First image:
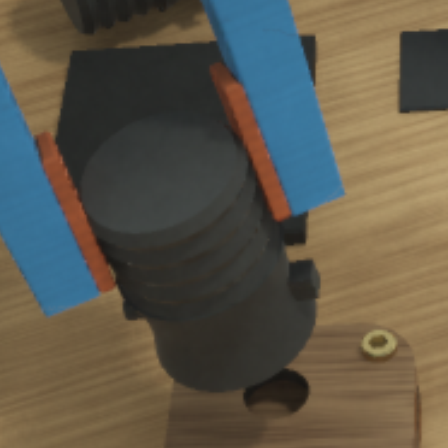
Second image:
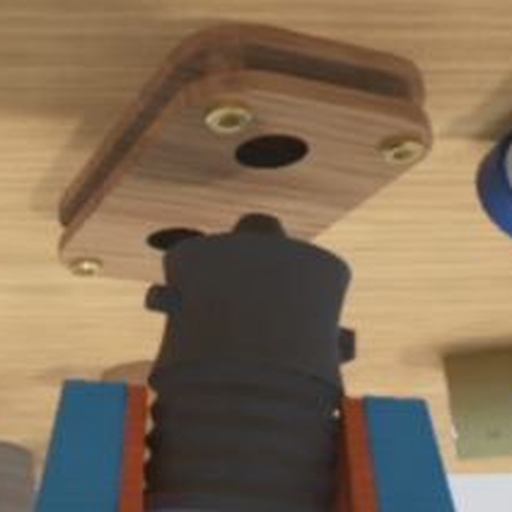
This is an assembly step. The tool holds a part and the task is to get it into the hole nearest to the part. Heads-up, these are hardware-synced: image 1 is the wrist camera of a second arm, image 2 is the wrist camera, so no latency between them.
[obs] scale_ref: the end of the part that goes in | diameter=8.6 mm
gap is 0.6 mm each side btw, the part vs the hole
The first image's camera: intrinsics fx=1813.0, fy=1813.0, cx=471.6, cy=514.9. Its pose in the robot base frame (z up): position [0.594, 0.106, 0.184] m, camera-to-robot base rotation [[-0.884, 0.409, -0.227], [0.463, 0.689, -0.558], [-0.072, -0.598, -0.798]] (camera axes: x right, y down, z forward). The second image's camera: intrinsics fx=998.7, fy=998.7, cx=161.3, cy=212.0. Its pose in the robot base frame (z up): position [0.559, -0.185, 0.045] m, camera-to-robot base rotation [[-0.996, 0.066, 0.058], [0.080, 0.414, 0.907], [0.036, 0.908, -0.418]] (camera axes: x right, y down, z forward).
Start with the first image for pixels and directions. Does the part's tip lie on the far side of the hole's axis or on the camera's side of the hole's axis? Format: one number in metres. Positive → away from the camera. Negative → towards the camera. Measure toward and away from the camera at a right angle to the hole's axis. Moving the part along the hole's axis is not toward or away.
-0.0004
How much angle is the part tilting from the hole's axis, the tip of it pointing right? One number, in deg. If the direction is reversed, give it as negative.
9
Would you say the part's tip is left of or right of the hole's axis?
Left
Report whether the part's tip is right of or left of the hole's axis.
Left
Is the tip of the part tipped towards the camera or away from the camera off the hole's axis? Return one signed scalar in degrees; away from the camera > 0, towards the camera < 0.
1
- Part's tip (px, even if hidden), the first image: [250, 354]
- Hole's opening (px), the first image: [276, 393]
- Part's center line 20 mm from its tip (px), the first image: [204, 262]
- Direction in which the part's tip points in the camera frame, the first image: [0.21, 0.54, 0.82]
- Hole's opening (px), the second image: [271, 152]
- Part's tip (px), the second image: [259, 221]
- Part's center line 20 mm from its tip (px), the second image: [247, 374]
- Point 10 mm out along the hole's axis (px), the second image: [278, 221]
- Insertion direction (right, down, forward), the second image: [-0.04, -0.91, 0.42]
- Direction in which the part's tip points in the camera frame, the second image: [0.11, -0.90, 0.42]
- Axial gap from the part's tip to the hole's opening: 0.0098 m
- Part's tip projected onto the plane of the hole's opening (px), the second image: [253, 153]
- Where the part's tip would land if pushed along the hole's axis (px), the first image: [261, 399]
